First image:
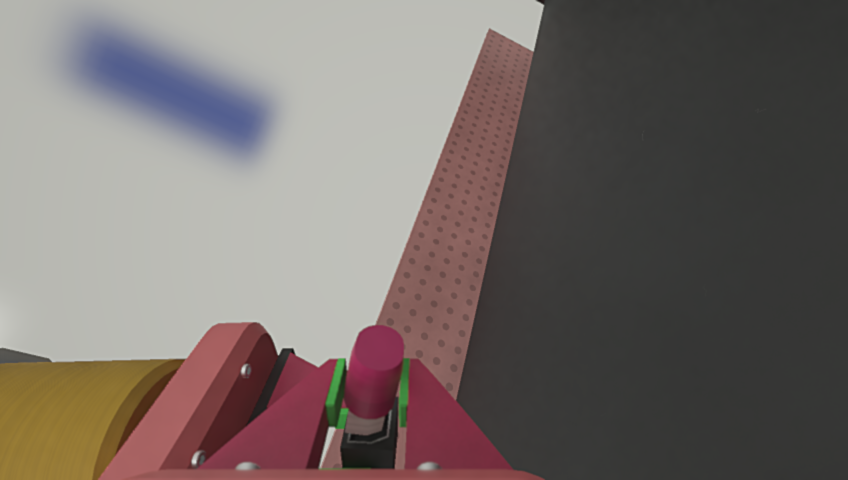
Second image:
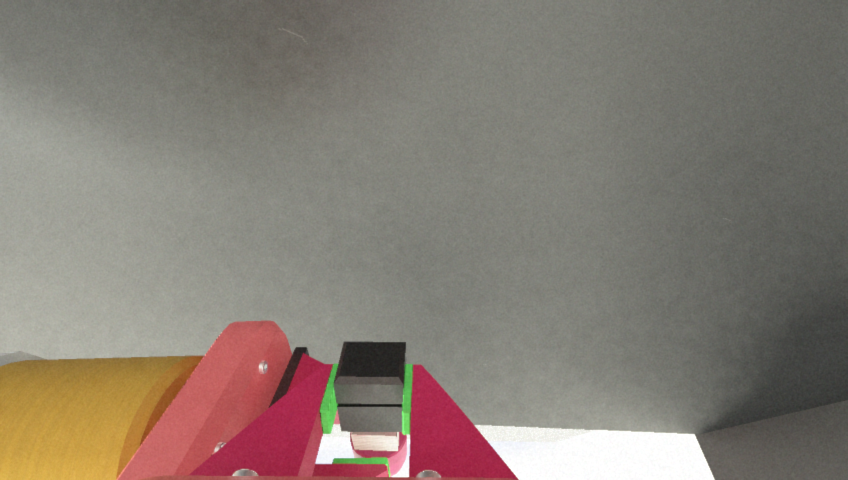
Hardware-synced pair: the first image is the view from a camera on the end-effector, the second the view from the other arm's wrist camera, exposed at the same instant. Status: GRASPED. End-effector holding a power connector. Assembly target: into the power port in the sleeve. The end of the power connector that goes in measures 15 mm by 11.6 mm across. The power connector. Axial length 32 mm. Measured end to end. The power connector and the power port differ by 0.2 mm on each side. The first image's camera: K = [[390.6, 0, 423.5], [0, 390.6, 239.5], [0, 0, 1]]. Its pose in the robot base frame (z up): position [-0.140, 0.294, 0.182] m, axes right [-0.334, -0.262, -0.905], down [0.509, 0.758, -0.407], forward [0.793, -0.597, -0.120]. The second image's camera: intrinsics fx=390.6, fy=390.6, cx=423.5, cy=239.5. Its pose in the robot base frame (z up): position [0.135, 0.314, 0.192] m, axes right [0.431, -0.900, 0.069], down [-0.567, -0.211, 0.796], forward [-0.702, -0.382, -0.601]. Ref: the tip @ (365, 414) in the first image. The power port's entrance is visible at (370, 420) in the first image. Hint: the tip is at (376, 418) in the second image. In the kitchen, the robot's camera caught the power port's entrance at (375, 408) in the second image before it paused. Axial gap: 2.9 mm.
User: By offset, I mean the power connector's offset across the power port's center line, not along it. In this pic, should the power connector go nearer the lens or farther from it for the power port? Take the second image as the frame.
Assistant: Farther
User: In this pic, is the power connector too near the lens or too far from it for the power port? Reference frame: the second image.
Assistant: Too near
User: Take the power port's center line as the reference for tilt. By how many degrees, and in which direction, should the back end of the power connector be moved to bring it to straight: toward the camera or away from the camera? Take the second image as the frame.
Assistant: 9°, toward the camera
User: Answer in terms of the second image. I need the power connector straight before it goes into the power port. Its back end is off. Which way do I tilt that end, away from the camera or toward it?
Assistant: Toward the camera.
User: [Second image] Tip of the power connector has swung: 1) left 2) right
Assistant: 1
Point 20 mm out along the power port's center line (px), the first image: (369, 380)
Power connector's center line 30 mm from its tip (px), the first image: (378, 351)
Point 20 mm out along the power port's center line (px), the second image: (378, 443)
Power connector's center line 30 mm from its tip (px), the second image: (381, 454)
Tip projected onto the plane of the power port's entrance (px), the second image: (375, 413)
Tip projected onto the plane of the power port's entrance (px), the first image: (366, 419)
